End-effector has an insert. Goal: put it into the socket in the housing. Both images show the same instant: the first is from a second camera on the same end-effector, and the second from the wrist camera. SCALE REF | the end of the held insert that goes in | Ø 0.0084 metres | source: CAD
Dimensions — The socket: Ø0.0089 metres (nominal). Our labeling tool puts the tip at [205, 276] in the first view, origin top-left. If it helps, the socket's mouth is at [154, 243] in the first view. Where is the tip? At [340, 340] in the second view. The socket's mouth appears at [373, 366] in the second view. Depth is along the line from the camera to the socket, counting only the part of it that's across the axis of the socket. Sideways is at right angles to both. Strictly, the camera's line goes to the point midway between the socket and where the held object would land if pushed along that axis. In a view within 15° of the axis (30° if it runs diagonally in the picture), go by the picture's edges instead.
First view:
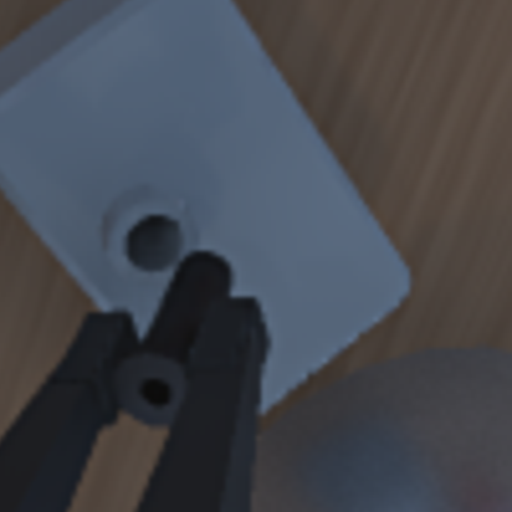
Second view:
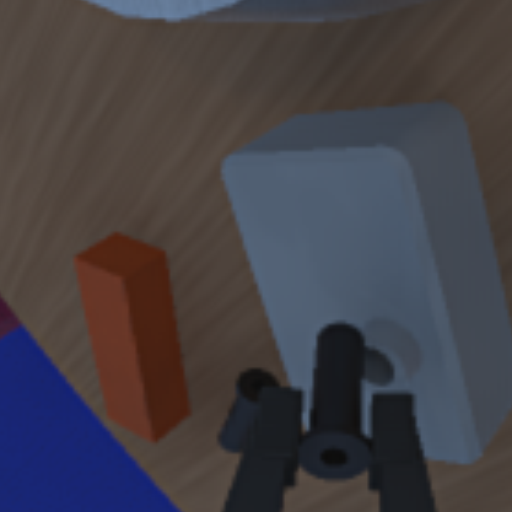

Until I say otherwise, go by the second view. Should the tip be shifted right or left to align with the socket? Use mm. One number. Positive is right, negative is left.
7.6
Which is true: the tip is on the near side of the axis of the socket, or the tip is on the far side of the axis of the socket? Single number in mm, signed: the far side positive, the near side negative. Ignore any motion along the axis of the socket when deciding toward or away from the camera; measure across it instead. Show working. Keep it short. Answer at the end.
The second view: tip at [340, 340], socket at [373, 366]
The first view: tip at [205, 276], socket at [154, 243]
Let g be the gap along the axis, d the offset away from the second view's camera, and s the offset to the right in the second view
s ≈ -7.6 mm
In the second view it looks 0.3 mm out along the axis: 0.75 g + 0.66 d + 0.02 s = 0.3
In the first view it looks 7.9 mm out along the axis: 0.43 g - 0.66 d - 0.62 s = 7.9
Solving: g = 3.1 mm, d = -2.8 mm
So: -2.8
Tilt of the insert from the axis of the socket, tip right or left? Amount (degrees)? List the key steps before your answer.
Tip at [340, 340]
20 mm back along its center line: [336, 419]
If it were straight, that would be at [274, 404]
The difference has a component of 53.8 px right
At about 6.18 px/mm, that's 53.8 / 6.18 = 8.7 mm
Its back end leans asin(8.7 / 20) = 26° that way, so its tip points left
So: Left, 26 degrees
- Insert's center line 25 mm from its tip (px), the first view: [162, 376]
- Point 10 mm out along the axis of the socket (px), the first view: [171, 270]
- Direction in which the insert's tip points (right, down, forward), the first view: [0.00, -0.45, 0.89]
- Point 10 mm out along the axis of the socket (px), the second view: [344, 398]
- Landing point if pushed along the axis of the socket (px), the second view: [349, 331]
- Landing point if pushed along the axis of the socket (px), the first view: [199, 267]
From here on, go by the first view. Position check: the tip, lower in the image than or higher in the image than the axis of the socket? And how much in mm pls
Lower, 5.2 mm
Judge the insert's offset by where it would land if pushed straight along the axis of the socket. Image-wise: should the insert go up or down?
Up
